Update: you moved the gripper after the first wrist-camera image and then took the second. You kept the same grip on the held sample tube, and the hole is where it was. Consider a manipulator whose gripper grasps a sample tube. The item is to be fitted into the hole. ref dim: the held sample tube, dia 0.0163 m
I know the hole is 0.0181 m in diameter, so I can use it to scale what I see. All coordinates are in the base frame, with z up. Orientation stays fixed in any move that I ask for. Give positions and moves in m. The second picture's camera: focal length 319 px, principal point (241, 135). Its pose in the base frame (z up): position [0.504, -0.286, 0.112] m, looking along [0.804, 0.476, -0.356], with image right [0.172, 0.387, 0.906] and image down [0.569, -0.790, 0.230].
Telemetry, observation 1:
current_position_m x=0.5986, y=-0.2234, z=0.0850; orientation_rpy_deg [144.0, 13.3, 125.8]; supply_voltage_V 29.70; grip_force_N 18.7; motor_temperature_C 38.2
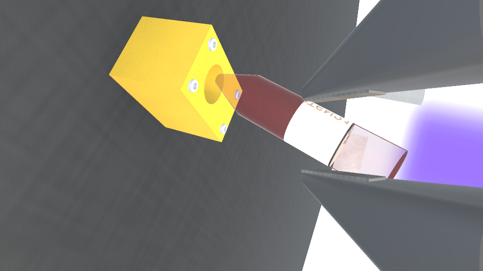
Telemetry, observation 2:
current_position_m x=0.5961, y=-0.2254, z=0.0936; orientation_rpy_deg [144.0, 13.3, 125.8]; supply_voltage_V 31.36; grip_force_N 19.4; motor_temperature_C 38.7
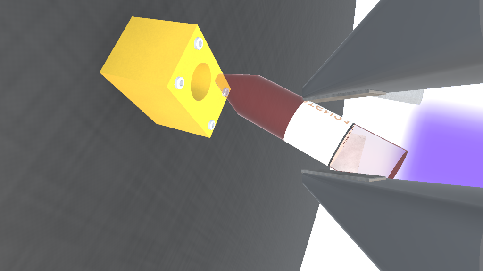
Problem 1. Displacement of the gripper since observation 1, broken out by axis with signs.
x=-0.0025, y=-0.0020, z=0.0086
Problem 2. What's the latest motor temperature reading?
38.7 C
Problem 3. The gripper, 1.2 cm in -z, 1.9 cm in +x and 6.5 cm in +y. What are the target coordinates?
x=0.6151, y=-0.1604, z=0.0816
